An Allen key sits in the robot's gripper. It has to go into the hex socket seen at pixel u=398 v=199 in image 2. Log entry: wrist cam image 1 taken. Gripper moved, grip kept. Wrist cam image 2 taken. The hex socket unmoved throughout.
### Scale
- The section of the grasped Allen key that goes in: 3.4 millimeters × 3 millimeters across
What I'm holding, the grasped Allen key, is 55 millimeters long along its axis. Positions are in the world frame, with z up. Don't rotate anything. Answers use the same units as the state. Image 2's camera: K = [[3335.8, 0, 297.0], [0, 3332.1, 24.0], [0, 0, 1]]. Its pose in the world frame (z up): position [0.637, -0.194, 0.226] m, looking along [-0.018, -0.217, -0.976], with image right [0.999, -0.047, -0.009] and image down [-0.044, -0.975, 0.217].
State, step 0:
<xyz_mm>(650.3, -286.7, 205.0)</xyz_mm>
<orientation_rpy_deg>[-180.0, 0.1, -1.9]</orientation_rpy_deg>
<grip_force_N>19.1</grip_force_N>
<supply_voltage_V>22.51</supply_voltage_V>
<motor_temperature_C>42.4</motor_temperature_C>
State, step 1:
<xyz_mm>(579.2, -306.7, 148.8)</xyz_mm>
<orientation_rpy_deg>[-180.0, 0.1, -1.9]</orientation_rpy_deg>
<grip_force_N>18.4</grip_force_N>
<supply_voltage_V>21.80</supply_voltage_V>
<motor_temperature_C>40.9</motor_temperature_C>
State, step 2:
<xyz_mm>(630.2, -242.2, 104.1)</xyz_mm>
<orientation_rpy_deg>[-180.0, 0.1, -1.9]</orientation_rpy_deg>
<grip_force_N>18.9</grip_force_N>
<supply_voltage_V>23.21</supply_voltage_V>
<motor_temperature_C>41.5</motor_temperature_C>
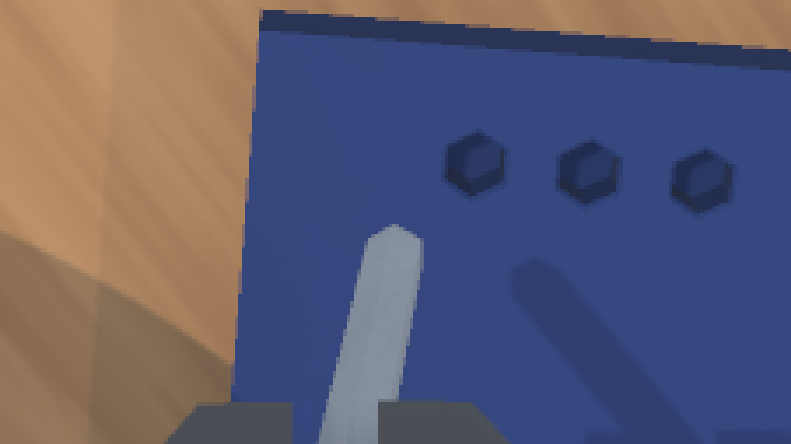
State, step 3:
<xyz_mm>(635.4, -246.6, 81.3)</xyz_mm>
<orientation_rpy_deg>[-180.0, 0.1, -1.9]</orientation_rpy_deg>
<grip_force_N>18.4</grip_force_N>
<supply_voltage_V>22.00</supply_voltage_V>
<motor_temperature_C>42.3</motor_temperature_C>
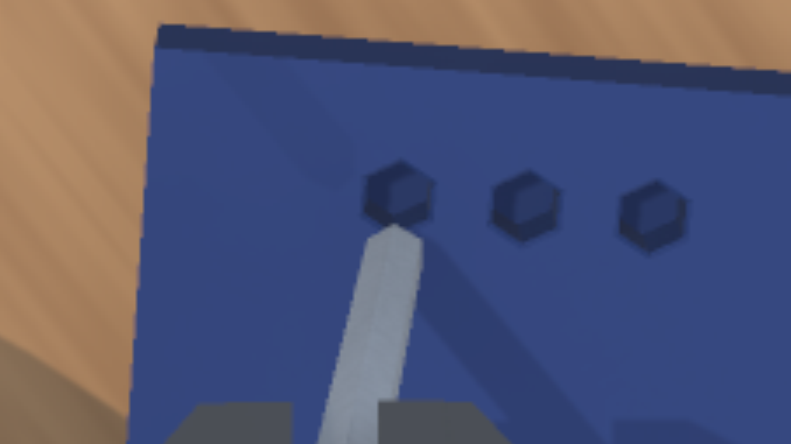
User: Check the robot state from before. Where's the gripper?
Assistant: (635.4, -246.6, 81.3)
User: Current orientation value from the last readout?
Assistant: [-180.0, 0.1, -1.9]
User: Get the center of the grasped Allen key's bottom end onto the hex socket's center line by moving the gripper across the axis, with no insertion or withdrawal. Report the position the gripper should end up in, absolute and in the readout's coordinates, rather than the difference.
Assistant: (635.7, -244.2, 81.3)
